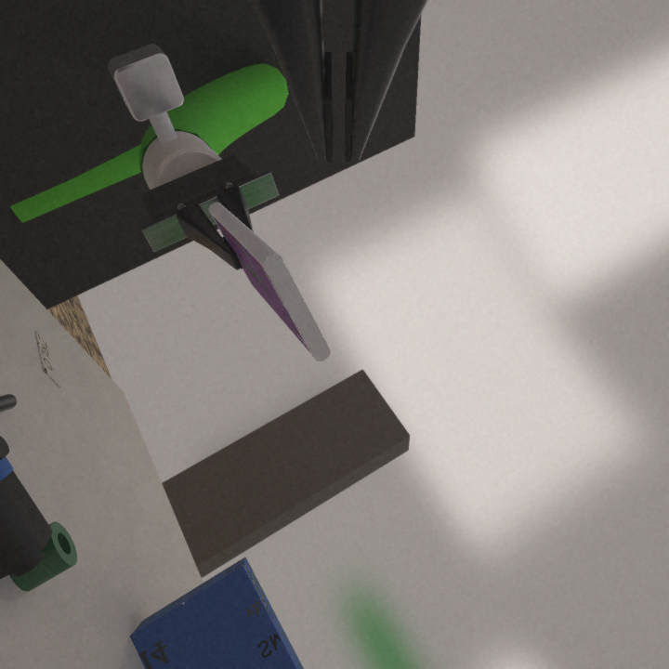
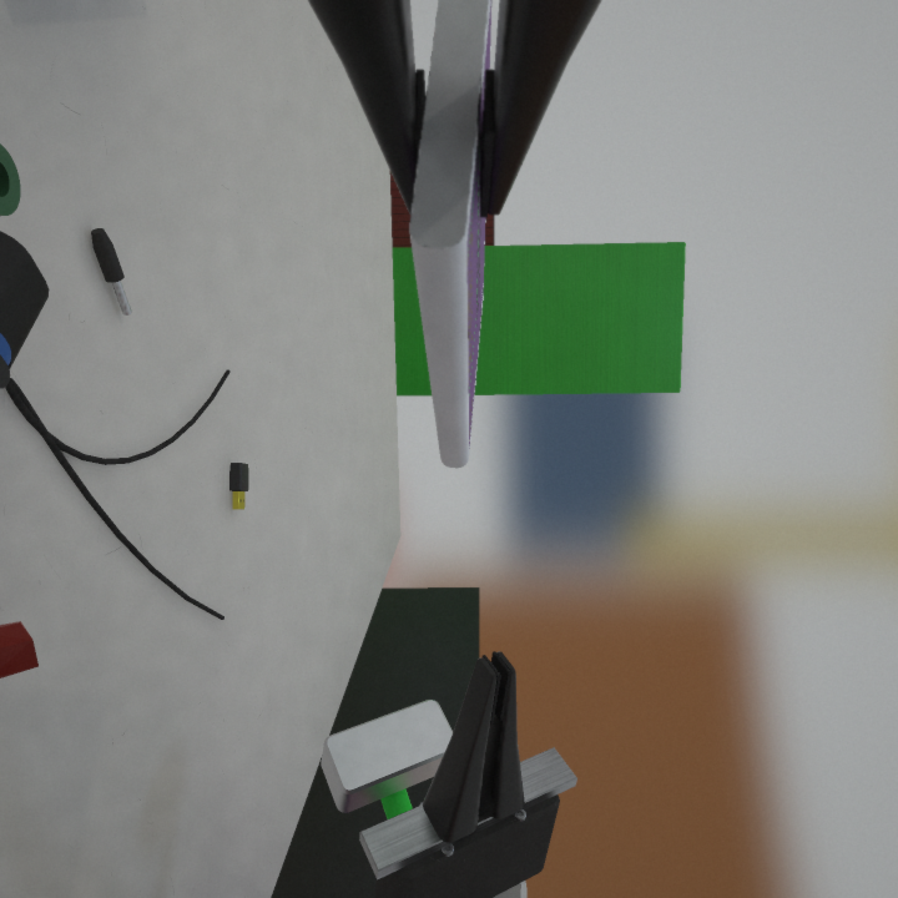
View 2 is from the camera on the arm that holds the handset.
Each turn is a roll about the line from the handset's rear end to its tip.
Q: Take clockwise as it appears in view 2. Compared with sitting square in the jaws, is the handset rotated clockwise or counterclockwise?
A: Clockwise
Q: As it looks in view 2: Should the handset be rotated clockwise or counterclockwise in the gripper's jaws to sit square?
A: Counterclockwise
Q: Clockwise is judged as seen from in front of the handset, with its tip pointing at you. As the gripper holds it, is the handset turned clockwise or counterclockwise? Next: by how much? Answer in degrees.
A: Counterclockwise, 5°
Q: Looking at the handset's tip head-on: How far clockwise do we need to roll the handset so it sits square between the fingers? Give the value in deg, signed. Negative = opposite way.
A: 5
